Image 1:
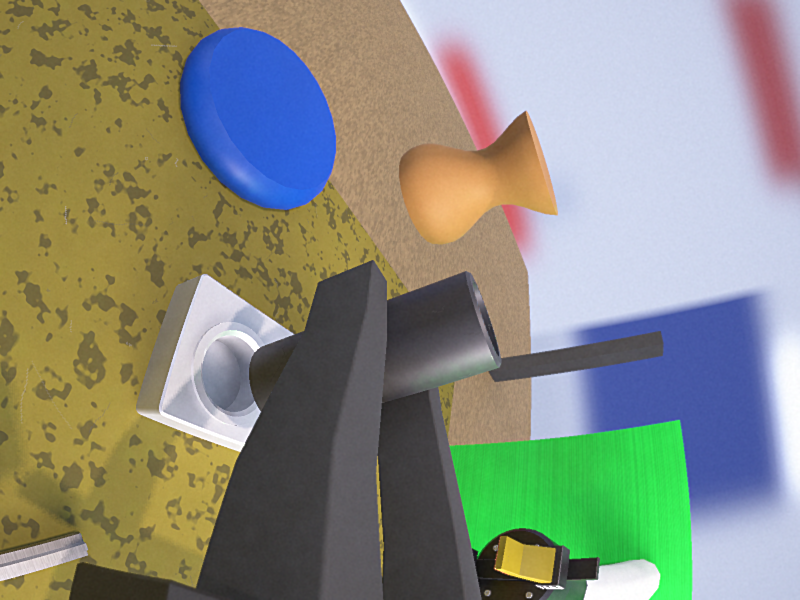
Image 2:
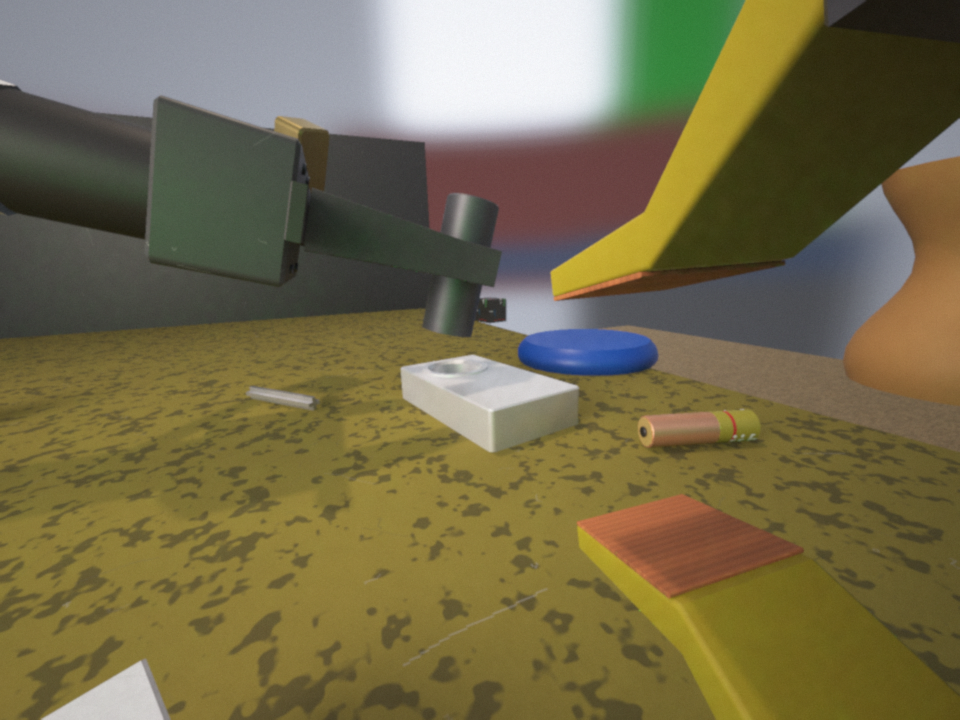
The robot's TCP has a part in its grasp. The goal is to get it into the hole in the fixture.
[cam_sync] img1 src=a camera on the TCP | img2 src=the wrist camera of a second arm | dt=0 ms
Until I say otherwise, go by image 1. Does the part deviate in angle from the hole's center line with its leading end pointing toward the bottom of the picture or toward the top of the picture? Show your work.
Leading end at [277, 386]
50 mm back along its center line: [407, 344]
If it were straight, that would be at [401, 374]
The difference has a component of 29.1 px toward the top of the picture
At about 3.39 px/mm, that's 29.1 / 3.39 = 8.6 mm
Its tail end leans asin(8.6 / 50) = 10° that way, so its leading end points toward the bottom of the picture
Answer: Down

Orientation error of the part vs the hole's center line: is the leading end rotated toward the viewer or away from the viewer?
Toward

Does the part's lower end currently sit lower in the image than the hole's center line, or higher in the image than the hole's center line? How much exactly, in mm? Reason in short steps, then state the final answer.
Leading end at [277, 386], hole at [236, 373]
Gap along the axis ≈ 22.8 mm
Pushed straight in, it lands at [237, 389]
Its miss has a component of 15.8 px toward the bottom of the picture
Scale that way ≈ 2.57 px/mm
Offset = 15.8 / 2.57 = 6.1 mm
Answer: Lower, 6.1 mm
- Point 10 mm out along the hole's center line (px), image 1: [252, 371]
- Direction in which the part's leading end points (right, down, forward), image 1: [-0.91, 0.33, 0.26]
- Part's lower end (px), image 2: [446, 331]
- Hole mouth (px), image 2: [455, 366]
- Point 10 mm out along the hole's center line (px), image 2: [454, 350]
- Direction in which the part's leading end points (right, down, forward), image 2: [-0.21, 0.96, 0.19]
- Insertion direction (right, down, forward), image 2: [0.03, 0.97, 0.24]
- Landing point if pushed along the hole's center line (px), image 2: [448, 368]

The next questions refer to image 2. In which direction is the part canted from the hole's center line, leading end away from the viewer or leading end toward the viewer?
Toward

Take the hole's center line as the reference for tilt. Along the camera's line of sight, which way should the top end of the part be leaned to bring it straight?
Toward the camera
